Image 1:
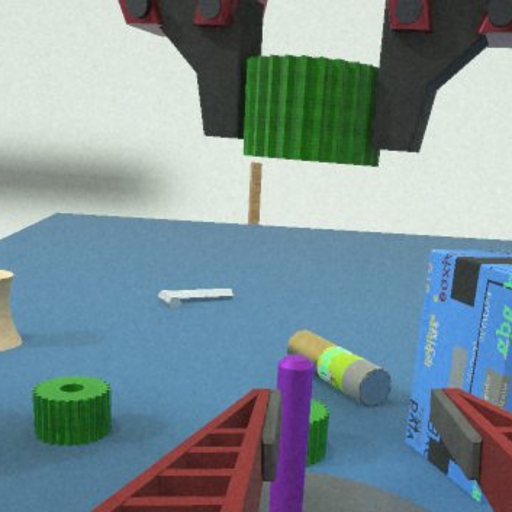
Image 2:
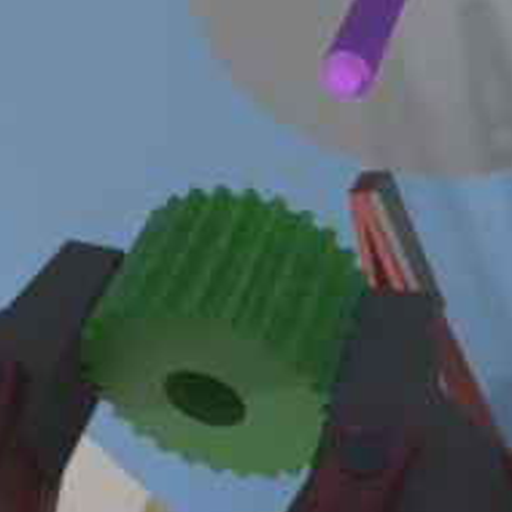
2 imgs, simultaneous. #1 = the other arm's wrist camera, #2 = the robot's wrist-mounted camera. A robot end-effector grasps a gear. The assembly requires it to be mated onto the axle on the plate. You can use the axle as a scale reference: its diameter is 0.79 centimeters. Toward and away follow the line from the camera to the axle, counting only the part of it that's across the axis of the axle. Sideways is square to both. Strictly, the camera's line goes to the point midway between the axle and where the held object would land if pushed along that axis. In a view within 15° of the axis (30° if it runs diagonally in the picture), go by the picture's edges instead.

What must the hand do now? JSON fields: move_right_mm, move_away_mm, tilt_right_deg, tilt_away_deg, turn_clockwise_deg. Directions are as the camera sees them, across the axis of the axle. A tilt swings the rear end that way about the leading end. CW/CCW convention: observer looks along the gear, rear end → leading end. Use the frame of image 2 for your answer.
{"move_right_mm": 0.0, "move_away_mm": 0.0, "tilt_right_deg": 0, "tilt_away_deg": 0, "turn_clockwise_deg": 0}
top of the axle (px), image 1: (296, 357)
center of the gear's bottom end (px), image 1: (310, 161)
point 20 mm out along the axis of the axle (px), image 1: (303, 266)
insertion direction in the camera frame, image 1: [-0.08, 0.95, 0.30]
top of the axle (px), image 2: (343, 80)
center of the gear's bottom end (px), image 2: (255, 280)
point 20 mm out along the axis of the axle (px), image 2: (305, 165)
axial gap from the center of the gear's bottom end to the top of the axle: 41.1 mm
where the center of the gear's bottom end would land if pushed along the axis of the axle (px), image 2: (343, 80)
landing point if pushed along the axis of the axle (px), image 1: (296, 357)
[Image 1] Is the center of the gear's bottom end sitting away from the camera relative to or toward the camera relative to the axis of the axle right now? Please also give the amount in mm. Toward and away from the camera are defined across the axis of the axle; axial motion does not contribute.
0.0 mm
